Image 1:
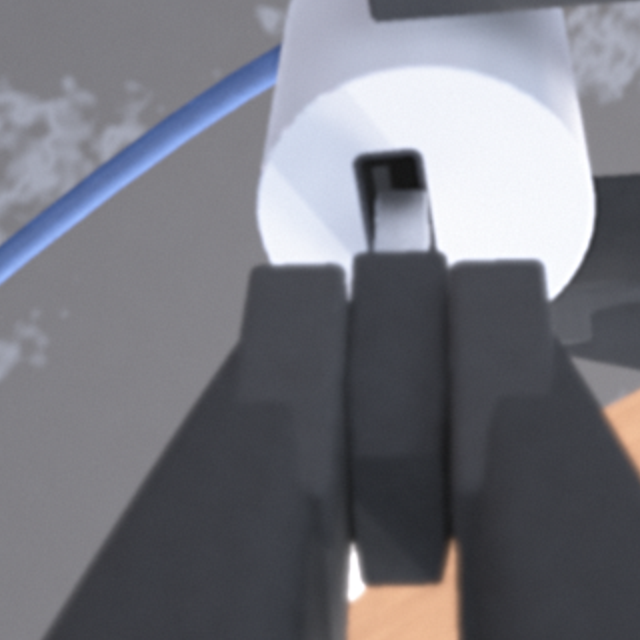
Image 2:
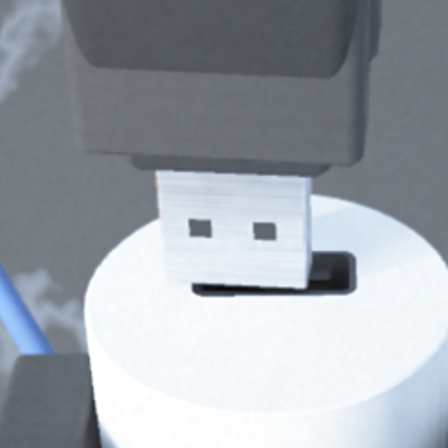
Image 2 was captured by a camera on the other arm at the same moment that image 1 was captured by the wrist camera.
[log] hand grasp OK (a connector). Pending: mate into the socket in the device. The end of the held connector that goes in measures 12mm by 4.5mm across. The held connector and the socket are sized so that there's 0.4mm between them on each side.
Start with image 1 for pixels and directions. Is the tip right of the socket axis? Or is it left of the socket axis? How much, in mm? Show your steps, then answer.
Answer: Tip at x=404, y=244, socket at x=396, y=214
Gap along the axis ≈ 0.6 mm
Pushed straight in, it lands at x=404, y=240
Its miss has a component of 8.5 px right
Scale that way ≈ 10.88 px/mm
Offset = 8.5 / 10.88 = 0.8 mm
Answer: 0.8 mm right
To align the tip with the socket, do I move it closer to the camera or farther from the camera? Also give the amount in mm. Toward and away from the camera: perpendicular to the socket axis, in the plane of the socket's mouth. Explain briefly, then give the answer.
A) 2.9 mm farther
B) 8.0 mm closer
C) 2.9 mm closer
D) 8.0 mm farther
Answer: Image 1: tip at x=404, y=244, socket at x=396, y=214
Image 2: tip at x=239, y=270, socket at x=274, y=273
Let g be the gap along the axis, d the offset away from image 1's camera, and s the offset to the right in image 1
s ≈ 0.8 mm
In image 1 it looks 2.7 mm out along the axis: 0.56 g + 0.83 d = 2.7
In image 2 it looks 0.3 mm out along the axis: 0.81 g + 0.12 d - 0.58 s = 0.3
Solving: g = 0.5 mm, d = 2.9 mm
Answer: C
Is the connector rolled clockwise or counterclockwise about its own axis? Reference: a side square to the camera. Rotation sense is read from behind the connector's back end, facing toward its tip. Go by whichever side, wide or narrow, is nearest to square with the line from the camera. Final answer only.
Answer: counterclockwise
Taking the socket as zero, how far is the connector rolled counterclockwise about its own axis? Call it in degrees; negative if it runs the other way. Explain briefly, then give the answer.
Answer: Across its tip, its midline runs from x=380, y=245 to x=429, y=243
Matched to the socket, that would run from x=380, y=247 to x=428, y=241
So it's rolled about 6° clockwise
Answer: -6
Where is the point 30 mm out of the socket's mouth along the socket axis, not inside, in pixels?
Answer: x=390, y=437
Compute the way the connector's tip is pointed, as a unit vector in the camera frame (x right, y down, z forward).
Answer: [-0.01, -0.48, 0.87]
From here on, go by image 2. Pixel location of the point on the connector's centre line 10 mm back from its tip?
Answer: x=234, y=170
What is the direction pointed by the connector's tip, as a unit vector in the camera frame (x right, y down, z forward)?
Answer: [0.02, 0.84, 0.54]
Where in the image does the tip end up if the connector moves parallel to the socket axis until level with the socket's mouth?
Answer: x=239, y=276
